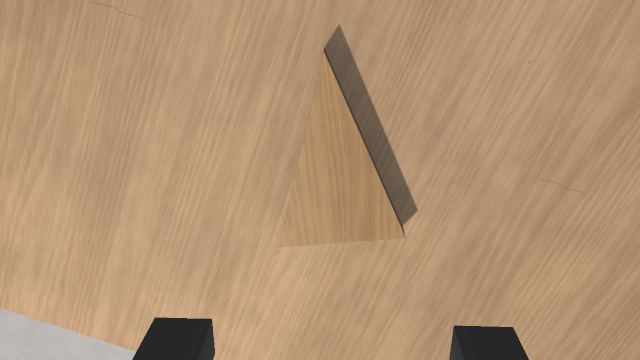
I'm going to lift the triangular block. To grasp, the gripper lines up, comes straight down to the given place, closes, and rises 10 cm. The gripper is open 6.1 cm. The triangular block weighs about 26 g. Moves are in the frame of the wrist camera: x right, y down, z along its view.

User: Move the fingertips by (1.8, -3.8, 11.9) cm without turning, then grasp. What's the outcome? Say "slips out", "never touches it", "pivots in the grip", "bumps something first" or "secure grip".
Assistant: bumps something first
